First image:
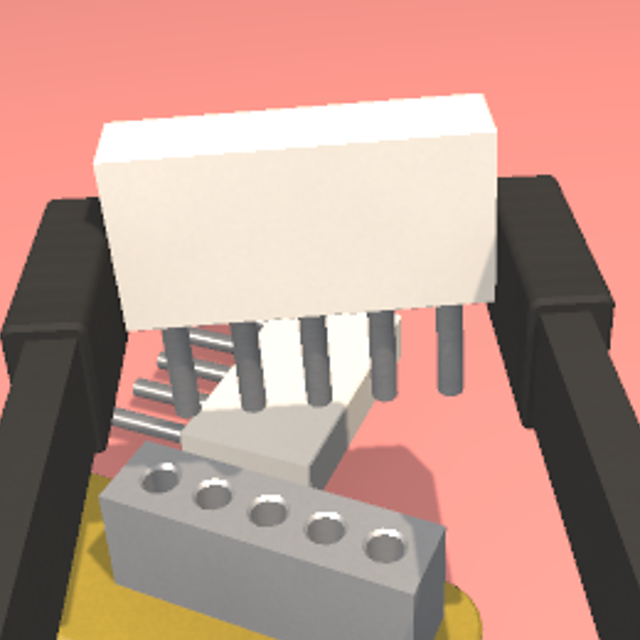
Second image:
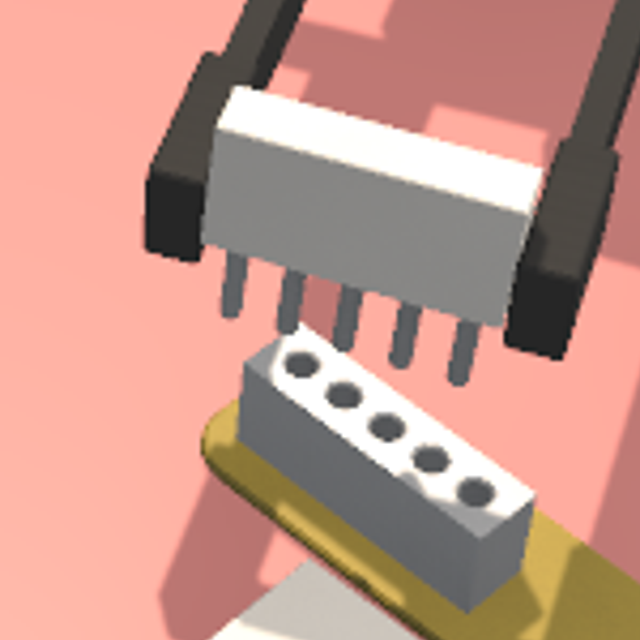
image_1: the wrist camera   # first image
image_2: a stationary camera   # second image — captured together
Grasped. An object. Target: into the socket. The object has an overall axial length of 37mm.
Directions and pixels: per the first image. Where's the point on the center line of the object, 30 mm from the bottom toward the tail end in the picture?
(299, 184)

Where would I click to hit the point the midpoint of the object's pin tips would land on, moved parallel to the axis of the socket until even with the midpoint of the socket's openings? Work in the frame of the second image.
(332, 422)

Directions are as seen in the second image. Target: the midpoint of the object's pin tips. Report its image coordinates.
(342, 344)

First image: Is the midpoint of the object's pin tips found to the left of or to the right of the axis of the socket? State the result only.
right

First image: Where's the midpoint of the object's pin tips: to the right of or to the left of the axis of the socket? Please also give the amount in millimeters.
right, 7.3 mm

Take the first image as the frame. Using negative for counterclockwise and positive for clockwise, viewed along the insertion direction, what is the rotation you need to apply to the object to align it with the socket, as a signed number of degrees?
+26°

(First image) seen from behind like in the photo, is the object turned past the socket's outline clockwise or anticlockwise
anticlockwise

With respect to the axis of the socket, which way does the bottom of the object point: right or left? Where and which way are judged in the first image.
right

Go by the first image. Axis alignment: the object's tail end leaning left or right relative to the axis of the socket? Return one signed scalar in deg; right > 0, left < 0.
-2

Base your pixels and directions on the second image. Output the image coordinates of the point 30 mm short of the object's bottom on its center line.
(371, 186)

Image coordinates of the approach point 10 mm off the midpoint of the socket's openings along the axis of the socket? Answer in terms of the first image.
(263, 451)

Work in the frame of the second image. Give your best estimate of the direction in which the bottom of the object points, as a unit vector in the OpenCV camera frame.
[0.00, 0.72, 0.69]

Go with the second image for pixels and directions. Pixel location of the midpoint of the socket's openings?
(386, 426)

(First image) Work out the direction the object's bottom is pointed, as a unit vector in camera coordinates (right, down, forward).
[0.06, 0.85, 0.53]

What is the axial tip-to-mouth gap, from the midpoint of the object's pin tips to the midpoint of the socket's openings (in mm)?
16.0 mm

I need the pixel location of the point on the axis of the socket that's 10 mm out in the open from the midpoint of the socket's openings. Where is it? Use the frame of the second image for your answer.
(394, 378)

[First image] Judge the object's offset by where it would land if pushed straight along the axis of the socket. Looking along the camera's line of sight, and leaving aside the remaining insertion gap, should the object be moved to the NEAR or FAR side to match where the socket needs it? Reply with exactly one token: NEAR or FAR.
NEAR

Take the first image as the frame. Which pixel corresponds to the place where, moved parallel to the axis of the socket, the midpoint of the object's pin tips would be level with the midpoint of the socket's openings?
(324, 496)

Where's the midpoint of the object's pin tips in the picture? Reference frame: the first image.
(319, 399)

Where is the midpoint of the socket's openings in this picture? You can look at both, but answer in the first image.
(268, 510)
